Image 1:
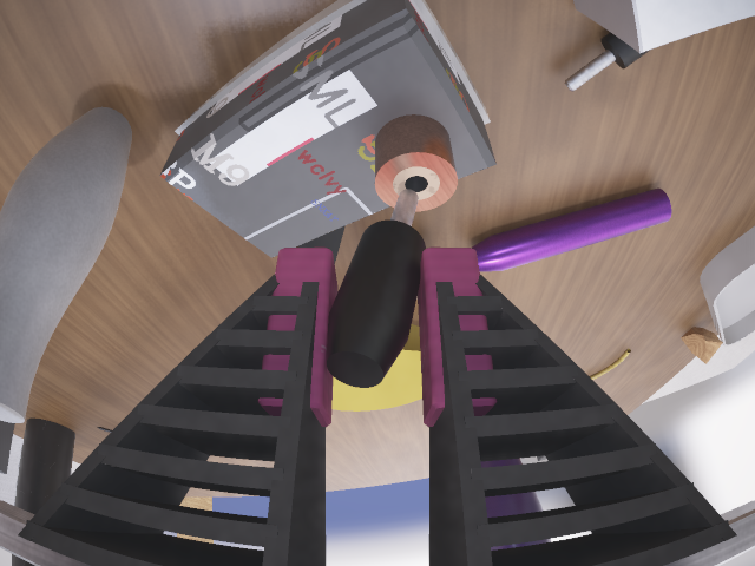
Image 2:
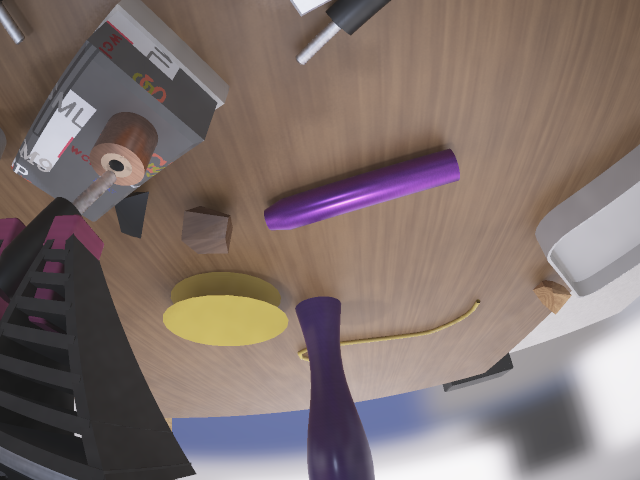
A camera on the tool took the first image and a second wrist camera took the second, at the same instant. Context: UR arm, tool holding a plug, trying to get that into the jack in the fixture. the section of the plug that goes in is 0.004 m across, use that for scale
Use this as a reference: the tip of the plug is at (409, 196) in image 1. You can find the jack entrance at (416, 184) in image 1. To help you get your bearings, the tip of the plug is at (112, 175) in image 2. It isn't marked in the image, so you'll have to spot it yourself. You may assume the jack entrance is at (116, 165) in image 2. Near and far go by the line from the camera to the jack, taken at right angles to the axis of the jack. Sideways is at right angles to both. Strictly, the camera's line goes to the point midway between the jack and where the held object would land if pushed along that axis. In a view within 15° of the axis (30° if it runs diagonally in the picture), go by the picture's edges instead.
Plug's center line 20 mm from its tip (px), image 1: (390, 255)
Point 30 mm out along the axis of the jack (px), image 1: (426, 318)
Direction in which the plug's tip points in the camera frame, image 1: [0.21, -0.64, 0.74]
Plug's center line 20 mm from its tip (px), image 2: (63, 220)
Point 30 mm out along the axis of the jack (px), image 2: (76, 265)
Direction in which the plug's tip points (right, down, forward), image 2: [0.21, -0.64, 0.74]
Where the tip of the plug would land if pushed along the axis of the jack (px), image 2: (114, 170)
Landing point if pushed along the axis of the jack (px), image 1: (408, 189)
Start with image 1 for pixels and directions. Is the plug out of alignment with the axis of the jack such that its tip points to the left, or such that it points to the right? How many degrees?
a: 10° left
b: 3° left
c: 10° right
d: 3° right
c
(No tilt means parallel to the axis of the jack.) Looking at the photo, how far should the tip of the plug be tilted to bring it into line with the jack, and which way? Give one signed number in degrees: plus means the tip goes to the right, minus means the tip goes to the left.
-10°
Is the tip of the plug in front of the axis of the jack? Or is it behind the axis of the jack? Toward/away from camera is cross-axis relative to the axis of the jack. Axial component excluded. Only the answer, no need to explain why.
Behind
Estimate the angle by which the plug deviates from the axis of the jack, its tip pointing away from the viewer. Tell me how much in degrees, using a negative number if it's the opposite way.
18
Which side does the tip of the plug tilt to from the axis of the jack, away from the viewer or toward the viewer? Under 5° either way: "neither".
Away
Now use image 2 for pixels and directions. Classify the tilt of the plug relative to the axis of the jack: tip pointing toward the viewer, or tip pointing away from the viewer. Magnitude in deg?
4° away
